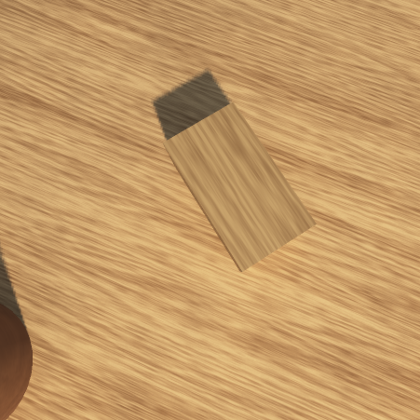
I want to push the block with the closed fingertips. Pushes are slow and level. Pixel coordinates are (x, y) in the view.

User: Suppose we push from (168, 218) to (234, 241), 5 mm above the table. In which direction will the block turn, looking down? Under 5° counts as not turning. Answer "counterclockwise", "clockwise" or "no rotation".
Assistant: counterclockwise
